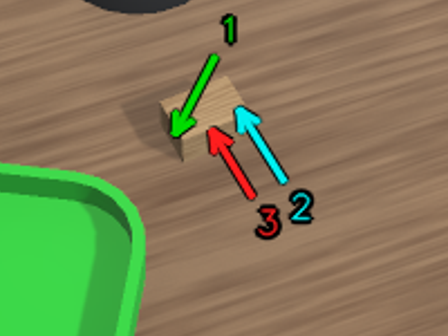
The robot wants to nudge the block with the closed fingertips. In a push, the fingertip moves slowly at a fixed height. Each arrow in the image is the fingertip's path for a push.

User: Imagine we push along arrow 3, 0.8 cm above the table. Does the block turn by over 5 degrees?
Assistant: No
